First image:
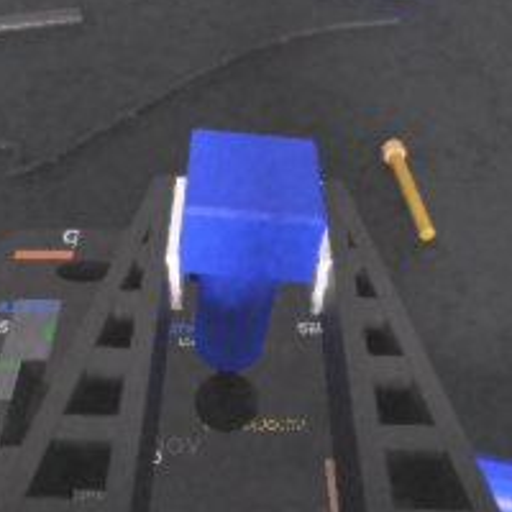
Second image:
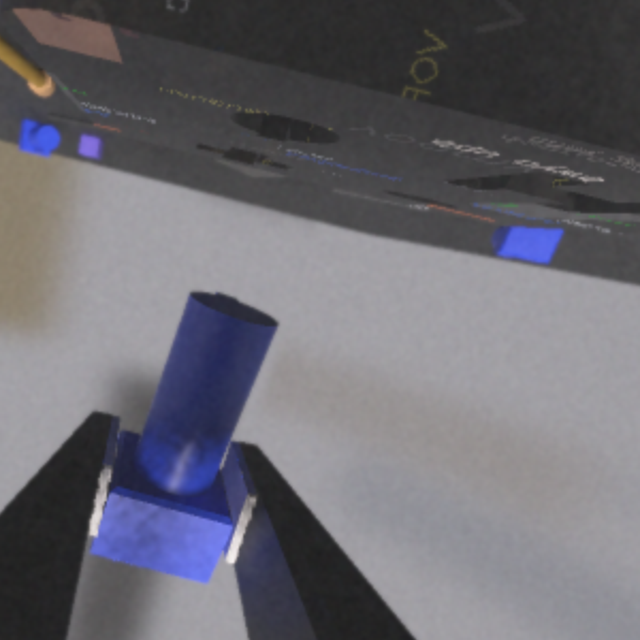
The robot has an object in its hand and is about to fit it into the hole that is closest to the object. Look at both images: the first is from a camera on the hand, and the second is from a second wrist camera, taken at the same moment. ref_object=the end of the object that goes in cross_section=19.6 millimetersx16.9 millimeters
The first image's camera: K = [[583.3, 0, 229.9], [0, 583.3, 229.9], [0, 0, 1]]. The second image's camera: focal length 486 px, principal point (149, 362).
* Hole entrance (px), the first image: (226, 400)
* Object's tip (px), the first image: (228, 340)
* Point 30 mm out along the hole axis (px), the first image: (228, 340)
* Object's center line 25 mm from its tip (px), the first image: (239, 270)
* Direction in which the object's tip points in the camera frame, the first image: [-0.10, 0.71, 0.69]
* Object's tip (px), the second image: (234, 307)
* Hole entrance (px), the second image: (284, 128)
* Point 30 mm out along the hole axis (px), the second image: (233, 307)
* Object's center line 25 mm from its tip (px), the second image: (189, 425)
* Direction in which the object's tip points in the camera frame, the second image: [0.30, -0.89, -0.34]
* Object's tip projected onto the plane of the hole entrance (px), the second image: (284, 128)
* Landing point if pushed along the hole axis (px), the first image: (226, 401)
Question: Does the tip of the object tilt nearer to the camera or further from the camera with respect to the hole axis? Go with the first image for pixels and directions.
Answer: Nearer
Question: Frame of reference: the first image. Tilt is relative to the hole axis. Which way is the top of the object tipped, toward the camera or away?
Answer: away
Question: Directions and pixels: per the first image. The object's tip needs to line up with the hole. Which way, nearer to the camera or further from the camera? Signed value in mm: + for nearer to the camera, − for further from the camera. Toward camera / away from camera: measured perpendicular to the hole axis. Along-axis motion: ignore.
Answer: -0.2
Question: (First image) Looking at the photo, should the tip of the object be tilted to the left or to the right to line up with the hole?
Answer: To the right.
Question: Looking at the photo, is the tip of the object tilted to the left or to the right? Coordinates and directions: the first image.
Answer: To the left.
